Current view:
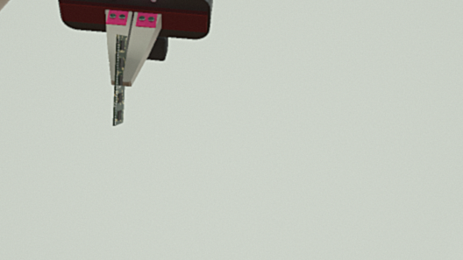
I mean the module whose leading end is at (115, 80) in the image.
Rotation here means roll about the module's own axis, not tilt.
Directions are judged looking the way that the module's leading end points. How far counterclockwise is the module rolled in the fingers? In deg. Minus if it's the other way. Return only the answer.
-1
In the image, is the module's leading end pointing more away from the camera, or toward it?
Toward
